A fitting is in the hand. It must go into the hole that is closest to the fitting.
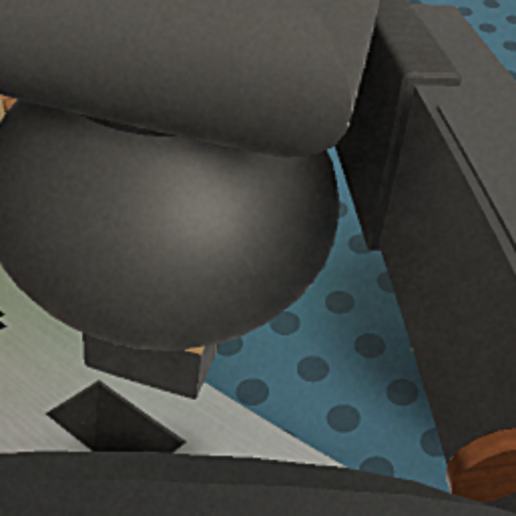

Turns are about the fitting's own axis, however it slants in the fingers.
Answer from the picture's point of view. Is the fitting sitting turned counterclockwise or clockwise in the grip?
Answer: clockwise

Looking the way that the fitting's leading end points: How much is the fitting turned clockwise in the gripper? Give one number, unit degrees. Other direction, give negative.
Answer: +20

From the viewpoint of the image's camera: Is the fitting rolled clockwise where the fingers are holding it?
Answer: yes

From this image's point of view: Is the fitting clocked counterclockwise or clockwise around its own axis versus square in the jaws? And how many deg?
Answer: 20° clockwise
